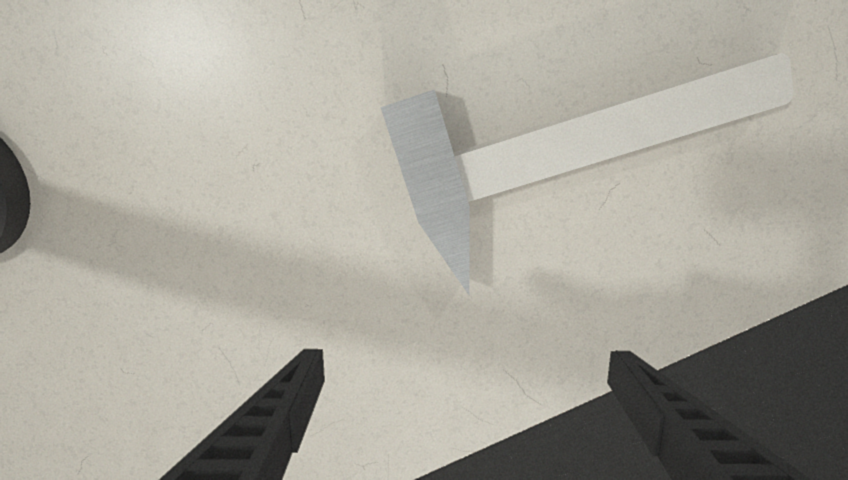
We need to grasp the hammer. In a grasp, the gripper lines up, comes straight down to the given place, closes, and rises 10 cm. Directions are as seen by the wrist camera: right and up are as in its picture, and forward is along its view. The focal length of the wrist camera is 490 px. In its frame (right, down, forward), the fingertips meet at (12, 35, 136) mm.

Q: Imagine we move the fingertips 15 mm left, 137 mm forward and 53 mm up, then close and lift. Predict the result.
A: It's held firmly, and lifts cleanly.

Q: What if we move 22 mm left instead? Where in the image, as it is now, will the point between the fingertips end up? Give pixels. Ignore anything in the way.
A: (386, 365)

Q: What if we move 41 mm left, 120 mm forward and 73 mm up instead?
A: (368, 168)

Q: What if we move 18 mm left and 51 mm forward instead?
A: (407, 331)
